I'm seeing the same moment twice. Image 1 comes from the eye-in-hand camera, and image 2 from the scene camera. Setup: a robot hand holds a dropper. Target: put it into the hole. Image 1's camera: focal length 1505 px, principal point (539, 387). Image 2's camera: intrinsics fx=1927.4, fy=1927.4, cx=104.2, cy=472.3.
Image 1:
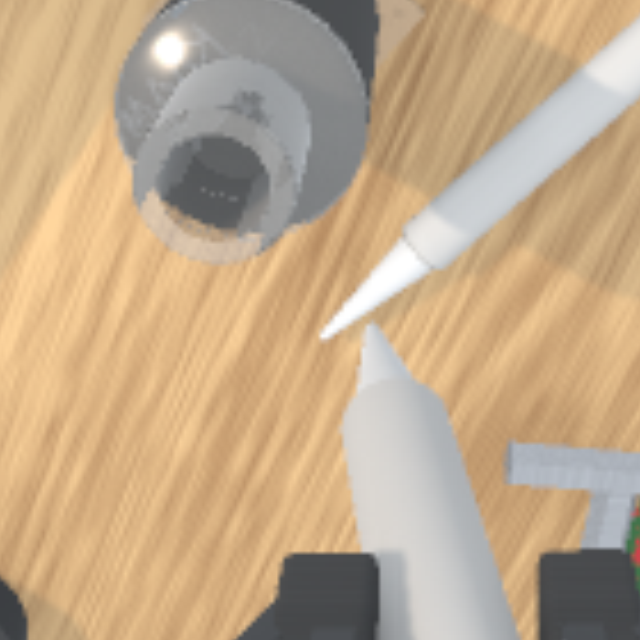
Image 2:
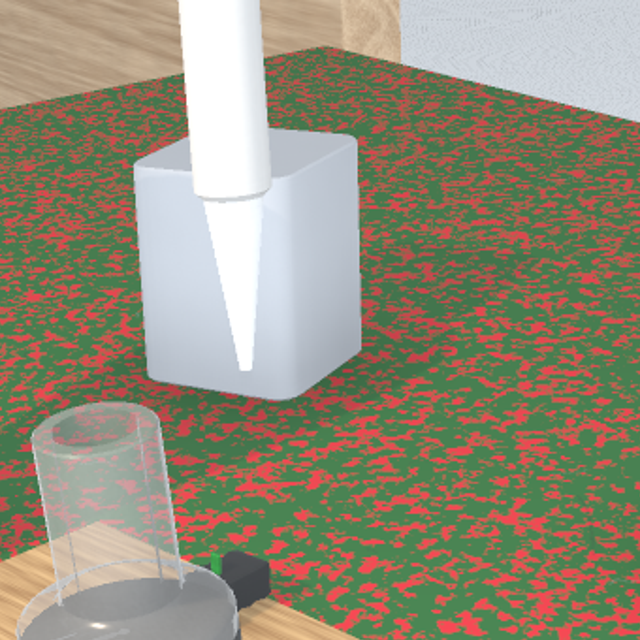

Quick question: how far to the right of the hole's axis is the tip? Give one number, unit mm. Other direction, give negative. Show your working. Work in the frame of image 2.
Tip at (246, 369), hole at (94, 427)
Gap along the axis ≈ 2.2 mm
Pushed straight in, it lands at (248, 382)
Its miss has a component of 158.1 px to the right
Scale that way ≈ 6.95 px/mm
Offset = 158.1 / 6.95 = 22.7 mm
So: 22.7
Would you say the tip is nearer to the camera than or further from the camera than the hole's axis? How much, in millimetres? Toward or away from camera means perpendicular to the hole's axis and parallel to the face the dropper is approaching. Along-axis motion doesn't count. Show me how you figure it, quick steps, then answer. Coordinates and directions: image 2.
Image 2: tip at (246, 369), hole at (94, 427)
Image 1: tip at (371, 329), hole at (214, 188)
Let g be the gap along the axis, d the offset away from image 2's camera, and s the offset to the right in image 2
s ≈ 22.8 mm
In image 2 it looks 4.8 mm out along the axis: 0.92 g + 0.4 d - 0.02 s = 4.8
In image 1 it looks 8.2 mm out along the axis: 0.31 g - 0.74 d + 0.59 s = 8.2
Solving: g = 2.2 mm, d = 8.0 mm
So: further, 8.0 mm
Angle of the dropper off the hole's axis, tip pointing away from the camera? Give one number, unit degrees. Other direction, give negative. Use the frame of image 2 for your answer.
-6
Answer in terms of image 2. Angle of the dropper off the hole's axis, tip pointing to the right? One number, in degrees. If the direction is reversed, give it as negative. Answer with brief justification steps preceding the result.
Tip at (246, 369)
50 mm back along its center line: (220, 19)
If it were straight, that would be at (203, 27)
The difference has a component of 19.6 px to the right
At about 7.41 px/mm, that's 19.6 / 7.41 = 2.6 mm
Its tail end leans asin(2.6 / 50) = 3° that way, so its tip points to the left
So: -3
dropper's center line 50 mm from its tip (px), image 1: (423, 541)
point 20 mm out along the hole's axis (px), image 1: (191, 246)
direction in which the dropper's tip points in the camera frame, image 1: [-0.19, -0.41, 0.89]
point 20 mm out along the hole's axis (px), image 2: (73, 296)
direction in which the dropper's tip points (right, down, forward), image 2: [0.10, 0.94, 0.33]
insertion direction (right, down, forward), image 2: [0.15, 0.89, 0.42]
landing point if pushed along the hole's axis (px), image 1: (372, 322)
